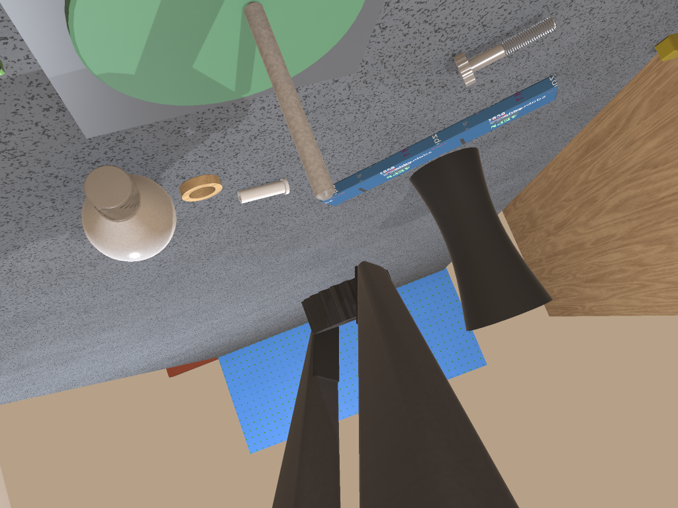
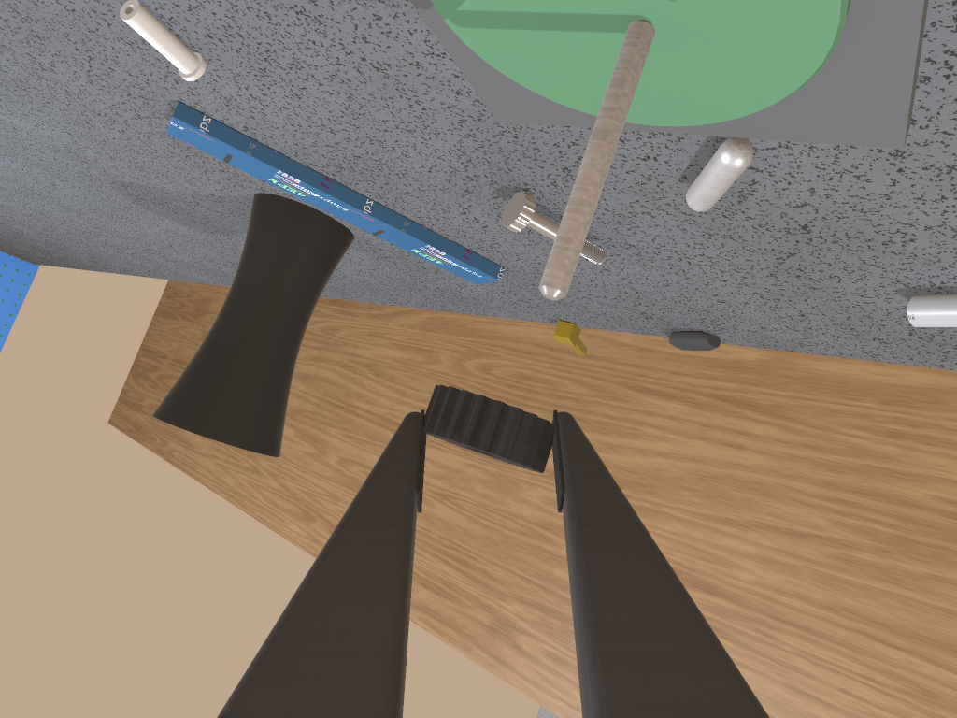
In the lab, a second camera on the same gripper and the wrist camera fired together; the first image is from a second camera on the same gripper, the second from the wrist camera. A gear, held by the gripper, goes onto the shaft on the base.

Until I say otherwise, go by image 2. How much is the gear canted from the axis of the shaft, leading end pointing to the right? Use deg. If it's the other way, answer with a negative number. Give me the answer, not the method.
-0.2

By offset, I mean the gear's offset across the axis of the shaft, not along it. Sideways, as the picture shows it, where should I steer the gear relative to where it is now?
Further right

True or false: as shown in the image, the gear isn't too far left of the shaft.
False

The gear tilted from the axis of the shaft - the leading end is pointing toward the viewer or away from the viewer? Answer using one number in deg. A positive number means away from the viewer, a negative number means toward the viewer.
0.4

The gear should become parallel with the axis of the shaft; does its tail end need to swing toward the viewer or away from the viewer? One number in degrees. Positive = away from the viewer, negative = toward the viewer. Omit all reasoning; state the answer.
0.4

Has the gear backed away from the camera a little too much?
No

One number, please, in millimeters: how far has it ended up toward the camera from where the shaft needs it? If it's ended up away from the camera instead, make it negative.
+3 mm
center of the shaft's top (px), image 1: (327, 198)
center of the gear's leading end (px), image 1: (344, 286)
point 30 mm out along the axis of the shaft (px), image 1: (372, 313)
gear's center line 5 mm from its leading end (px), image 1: (352, 306)
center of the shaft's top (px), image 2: (550, 297)
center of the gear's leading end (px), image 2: (496, 407)
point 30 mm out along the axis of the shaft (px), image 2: (495, 459)
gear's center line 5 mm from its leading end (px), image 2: (486, 435)
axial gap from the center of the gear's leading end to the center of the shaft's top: 22 mm
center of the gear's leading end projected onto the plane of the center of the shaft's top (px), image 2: (537, 289)
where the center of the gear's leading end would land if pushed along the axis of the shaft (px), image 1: (312, 204)

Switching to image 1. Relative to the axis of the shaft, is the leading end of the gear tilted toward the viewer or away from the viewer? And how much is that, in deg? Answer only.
0.4 deg away
